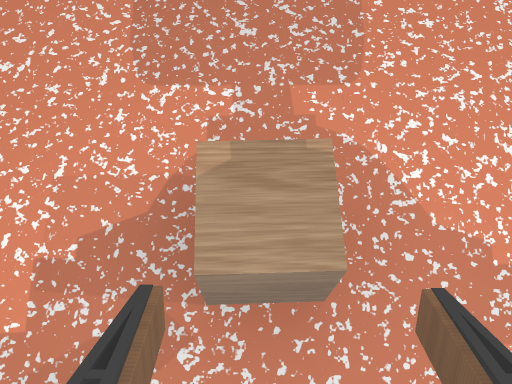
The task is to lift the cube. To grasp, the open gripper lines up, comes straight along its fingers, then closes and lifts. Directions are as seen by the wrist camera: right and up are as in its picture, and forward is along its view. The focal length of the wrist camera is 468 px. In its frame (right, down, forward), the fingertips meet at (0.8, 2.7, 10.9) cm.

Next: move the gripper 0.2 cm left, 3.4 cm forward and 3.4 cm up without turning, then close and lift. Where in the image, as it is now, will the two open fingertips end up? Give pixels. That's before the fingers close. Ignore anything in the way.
(179, 168) and (372, 171)

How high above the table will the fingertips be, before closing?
3.3 cm

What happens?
It's held firmly, and lifts cleanly.

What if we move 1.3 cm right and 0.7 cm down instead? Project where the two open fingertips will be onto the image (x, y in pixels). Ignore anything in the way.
(222, 335) and (475, 338)

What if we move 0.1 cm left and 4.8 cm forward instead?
(188, 271) and (364, 273)

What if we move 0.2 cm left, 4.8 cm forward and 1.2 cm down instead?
(187, 306) and (363, 308)
